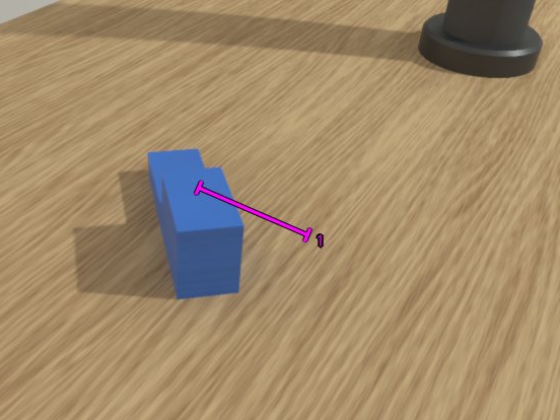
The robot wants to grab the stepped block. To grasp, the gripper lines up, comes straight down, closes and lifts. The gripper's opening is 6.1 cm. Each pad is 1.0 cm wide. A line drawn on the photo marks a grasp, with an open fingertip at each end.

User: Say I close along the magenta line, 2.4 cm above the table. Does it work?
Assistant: No.
